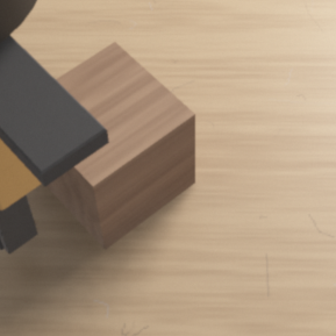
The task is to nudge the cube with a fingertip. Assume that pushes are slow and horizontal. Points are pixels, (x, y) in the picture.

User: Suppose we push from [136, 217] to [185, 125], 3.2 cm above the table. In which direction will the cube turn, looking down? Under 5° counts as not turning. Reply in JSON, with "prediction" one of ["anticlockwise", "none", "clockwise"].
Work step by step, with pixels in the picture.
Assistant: In the picture, it goes mostly up.
The center of mass is at [110, 146]. Projected to the push's height, it's at [108, 135].
The push's line passes right of the center of mass.
Pushing up, right of the center of mass, turns it counterclockwise.
Answer: {"prediction": "anticlockwise"}
